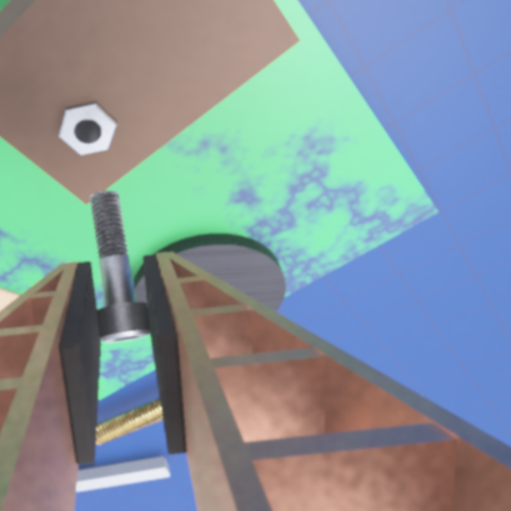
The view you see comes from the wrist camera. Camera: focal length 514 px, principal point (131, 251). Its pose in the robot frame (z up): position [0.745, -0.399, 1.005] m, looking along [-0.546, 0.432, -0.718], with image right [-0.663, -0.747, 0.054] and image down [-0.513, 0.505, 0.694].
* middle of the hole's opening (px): (87, 131)
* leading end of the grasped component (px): (104, 196)
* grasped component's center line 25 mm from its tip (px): (123, 323)
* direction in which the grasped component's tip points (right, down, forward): [-0.15, -0.95, 0.27]
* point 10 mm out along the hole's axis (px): (87, 157)
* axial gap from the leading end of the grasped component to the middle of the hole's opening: 20.7 mm
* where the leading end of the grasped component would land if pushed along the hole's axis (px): (102, 138)
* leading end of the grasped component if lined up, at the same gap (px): (87, 188)

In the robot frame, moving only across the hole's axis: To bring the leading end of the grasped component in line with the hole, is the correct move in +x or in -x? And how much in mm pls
+x, 3.5 mm

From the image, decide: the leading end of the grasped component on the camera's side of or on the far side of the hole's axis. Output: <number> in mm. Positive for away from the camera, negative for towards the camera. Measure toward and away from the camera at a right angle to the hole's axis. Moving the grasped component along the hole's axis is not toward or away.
1.7

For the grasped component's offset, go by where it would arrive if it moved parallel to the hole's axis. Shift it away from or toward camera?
Toward

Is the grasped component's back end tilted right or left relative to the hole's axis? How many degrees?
right, 7°

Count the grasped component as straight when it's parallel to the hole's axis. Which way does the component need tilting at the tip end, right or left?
Right

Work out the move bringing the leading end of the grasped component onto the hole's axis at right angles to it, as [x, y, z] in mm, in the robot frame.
[3.5, 1.2, 0.0]

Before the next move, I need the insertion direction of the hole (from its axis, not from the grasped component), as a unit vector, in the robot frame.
[0.00, 0.00, -1.00]

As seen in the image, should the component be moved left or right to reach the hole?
Left

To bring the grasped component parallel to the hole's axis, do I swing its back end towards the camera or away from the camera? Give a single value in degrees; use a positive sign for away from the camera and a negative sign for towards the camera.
-30
